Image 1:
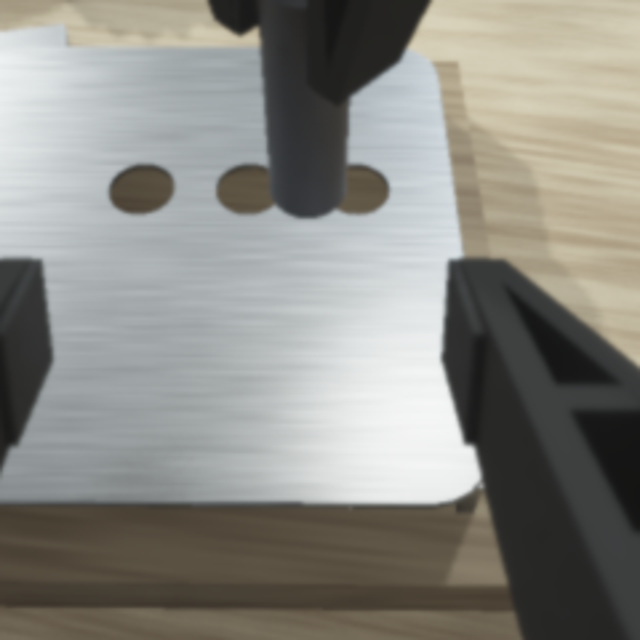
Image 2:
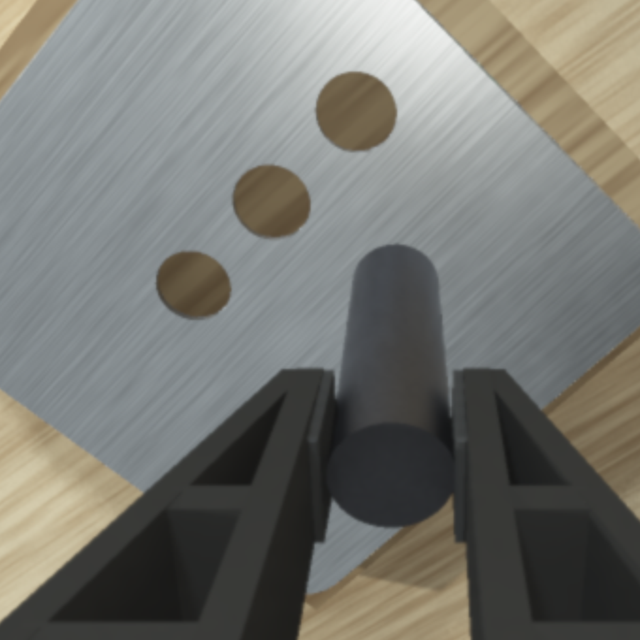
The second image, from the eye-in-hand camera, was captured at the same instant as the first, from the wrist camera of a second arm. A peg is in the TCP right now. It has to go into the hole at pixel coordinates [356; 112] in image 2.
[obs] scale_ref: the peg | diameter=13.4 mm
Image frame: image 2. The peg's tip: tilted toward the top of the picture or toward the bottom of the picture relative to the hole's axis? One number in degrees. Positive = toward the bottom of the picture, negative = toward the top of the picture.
-3

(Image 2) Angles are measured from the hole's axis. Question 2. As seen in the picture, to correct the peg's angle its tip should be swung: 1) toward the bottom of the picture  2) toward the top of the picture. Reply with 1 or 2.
1

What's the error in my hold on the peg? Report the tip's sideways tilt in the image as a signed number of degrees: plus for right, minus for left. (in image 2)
-2°

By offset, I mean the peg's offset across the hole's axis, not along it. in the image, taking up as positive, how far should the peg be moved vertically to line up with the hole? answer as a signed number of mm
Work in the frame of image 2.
+22 mm

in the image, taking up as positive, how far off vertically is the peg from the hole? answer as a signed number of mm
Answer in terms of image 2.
-22 mm
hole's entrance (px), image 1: (356, 188)
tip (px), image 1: (307, 187)
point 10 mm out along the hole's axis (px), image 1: (358, 157)
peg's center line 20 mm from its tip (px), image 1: (307, 111)
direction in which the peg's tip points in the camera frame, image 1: [0.03, 0.61, 0.79]
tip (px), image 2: (395, 284)
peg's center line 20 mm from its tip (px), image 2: (394, 347)
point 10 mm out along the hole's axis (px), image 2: (351, 124)
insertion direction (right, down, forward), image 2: [0.00, -0.38, 0.93]
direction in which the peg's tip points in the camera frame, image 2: [-0.03, -0.42, 0.91]
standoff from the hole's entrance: 25 mm
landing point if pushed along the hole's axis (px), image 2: (401, 232)
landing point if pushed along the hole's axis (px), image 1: (307, 270)

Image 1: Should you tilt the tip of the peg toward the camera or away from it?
toward

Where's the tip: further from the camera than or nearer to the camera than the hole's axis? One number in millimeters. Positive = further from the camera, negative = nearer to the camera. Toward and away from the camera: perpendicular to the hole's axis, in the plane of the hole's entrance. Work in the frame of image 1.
-21

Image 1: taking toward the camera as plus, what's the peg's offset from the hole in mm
+21 mm
